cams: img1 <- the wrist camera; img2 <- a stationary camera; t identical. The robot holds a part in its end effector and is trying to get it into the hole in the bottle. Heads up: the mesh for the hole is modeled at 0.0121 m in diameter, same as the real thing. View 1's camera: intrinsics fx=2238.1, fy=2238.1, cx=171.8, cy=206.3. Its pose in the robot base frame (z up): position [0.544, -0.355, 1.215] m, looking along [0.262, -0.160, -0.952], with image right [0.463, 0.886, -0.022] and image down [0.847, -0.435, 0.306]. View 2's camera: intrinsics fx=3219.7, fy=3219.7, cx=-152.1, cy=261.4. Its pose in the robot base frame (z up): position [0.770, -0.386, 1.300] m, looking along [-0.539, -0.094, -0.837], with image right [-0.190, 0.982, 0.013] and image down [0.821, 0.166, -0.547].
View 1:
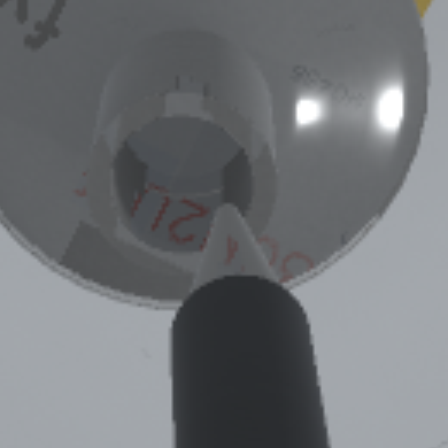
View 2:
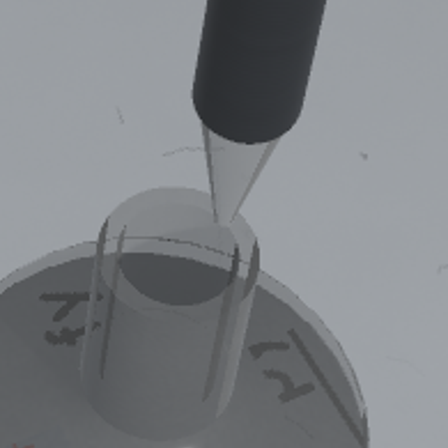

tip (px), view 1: (227, 213)
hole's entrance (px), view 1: (181, 185)
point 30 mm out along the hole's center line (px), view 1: (173, 310)
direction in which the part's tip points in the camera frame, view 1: [-0.02, -0.39, 0.92]
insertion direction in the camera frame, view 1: [0.02, -0.31, 0.95]
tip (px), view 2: (223, 218)
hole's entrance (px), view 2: (178, 254)
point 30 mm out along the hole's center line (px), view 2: (210, 72)
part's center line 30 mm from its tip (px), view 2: (255, 53)
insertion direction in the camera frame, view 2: [-0.01, 0.55, 0.84]
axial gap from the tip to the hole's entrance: 9 mm
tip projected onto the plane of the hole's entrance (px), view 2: (213, 271)
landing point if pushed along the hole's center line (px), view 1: (227, 179)
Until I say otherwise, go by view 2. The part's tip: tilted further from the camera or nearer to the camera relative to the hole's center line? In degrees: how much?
further, 5°
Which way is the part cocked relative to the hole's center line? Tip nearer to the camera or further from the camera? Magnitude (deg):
further, 5°
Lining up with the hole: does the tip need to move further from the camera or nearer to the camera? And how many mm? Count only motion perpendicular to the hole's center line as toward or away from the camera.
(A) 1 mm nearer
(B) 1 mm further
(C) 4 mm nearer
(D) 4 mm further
B
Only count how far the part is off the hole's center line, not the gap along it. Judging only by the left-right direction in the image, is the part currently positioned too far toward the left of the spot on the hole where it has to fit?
No
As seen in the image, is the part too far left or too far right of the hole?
Too far right
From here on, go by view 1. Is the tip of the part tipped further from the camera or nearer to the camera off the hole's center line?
nearer
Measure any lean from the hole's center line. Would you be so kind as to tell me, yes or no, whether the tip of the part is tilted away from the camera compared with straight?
No
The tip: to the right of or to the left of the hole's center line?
right
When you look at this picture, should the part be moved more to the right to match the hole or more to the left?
left
